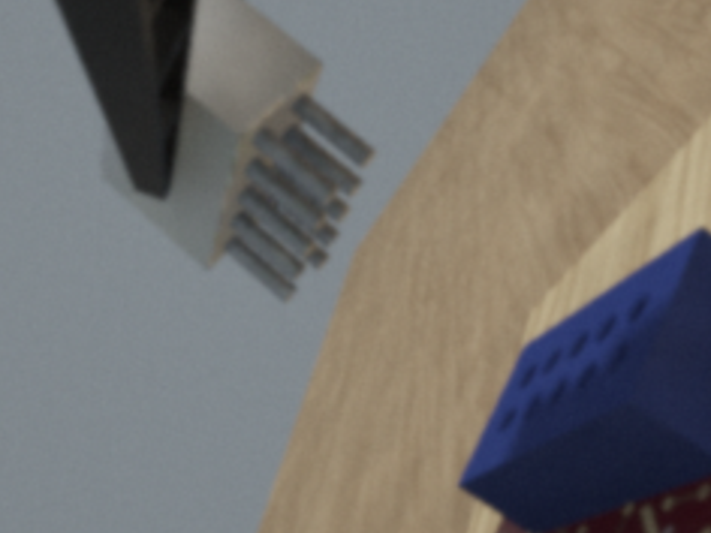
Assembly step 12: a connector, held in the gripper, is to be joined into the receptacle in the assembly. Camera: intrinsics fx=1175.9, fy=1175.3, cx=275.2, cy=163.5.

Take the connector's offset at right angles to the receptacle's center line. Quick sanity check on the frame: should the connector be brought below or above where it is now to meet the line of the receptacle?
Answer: Above
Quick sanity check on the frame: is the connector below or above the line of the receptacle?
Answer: Below
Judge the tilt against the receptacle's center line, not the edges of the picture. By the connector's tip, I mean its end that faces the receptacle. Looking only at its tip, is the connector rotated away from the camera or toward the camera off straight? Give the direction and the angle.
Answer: Toward the camera, 12°
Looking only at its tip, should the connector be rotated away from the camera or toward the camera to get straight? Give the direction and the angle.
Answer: Away from the camera, 12°
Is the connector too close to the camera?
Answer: No.
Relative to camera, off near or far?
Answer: Far
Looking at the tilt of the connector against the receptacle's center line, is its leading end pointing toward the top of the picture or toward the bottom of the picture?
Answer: Down
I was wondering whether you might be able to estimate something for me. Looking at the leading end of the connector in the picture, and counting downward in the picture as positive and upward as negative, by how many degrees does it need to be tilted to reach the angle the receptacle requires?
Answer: -7°
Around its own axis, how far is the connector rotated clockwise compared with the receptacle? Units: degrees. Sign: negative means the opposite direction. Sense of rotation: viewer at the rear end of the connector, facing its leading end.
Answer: 0
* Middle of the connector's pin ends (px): [327, 232]
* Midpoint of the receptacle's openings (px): [567, 368]
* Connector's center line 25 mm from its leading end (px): [202, 125]
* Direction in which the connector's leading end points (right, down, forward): [0.74, 0.63, -0.24]
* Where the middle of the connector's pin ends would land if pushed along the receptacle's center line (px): [549, 378]
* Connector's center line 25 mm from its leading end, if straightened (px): [183, 137]
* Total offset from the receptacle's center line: 5.8 mm
